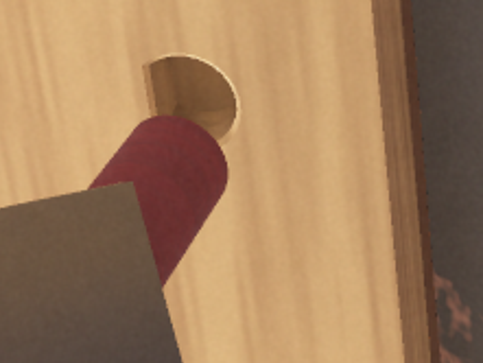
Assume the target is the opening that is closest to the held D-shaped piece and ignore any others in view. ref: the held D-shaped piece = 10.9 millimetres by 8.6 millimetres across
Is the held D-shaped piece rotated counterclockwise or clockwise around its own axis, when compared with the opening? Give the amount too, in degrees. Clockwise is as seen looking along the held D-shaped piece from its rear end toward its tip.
counterclockwise, 4°
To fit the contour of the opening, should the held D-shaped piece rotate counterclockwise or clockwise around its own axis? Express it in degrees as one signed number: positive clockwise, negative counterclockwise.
4
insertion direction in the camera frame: [0.27, -0.45, 0.85]
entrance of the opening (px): [183, 105]
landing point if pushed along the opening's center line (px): [199, 108]
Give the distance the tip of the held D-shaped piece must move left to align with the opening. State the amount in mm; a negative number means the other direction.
1.7
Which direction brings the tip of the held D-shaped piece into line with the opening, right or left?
left
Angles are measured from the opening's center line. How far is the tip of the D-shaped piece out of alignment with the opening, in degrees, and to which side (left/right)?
7 degrees, right
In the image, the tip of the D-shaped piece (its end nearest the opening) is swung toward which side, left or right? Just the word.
right
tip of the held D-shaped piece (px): [175, 164]
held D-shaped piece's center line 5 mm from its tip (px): [157, 189]
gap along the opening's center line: 11.1 mm
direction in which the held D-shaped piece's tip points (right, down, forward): [0.39, -0.40, 0.83]
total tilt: 7°
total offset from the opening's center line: 1.7 mm
